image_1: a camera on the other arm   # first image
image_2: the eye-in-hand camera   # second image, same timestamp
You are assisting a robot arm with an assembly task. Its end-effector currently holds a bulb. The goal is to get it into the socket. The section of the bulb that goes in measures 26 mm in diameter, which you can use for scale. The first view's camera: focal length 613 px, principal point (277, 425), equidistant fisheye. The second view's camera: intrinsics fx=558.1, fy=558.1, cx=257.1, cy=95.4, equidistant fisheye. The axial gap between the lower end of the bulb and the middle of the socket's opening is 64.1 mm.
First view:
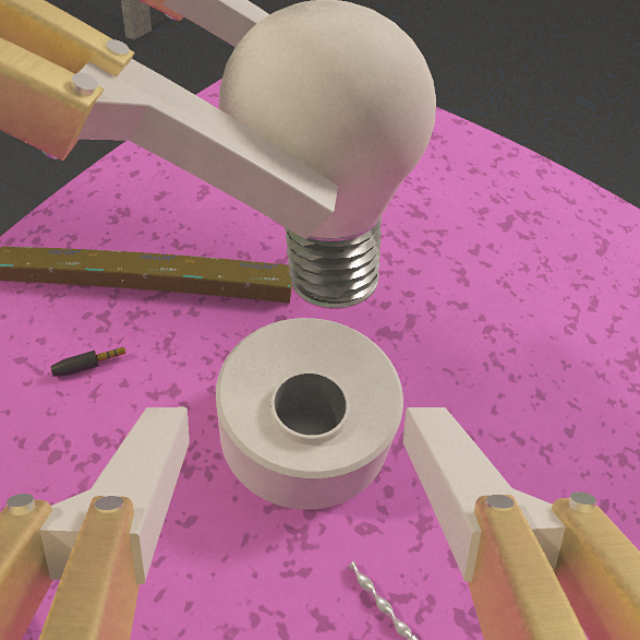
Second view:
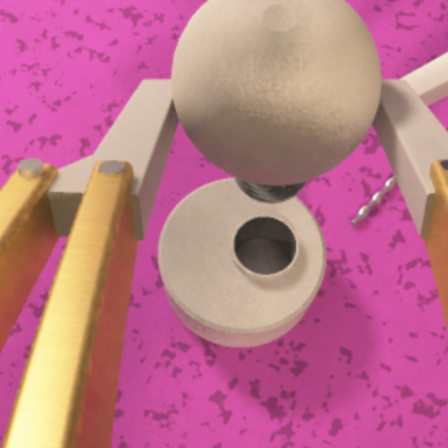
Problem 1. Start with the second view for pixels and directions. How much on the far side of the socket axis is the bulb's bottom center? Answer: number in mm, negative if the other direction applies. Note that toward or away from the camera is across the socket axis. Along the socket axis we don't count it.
1.3
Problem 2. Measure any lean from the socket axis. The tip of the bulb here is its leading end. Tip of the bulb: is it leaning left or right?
Right.
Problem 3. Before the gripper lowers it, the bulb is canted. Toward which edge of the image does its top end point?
Left
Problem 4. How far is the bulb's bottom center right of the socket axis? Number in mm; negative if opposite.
-3.6
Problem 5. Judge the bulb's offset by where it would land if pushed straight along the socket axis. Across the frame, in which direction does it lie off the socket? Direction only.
left
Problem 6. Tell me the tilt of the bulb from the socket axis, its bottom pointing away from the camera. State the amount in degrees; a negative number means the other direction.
8
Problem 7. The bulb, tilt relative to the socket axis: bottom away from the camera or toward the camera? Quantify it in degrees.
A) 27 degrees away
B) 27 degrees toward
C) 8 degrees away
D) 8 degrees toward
C
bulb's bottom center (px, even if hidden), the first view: (334, 280)
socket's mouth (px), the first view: (310, 403)
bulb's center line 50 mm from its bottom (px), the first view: (328, 126)
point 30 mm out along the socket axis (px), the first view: (317, 356)
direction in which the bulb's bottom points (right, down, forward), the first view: [0.09, 0.56, 0.82]
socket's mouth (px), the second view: (265, 245)
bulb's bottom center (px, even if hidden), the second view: (271, 168)
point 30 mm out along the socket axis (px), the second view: (271, 216)
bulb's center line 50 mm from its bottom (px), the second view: (275, 93)
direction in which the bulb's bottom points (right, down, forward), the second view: [0.00, 0.48, 0.88]
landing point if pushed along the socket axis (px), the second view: (257, 240)
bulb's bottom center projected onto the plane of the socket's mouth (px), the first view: (316, 396)
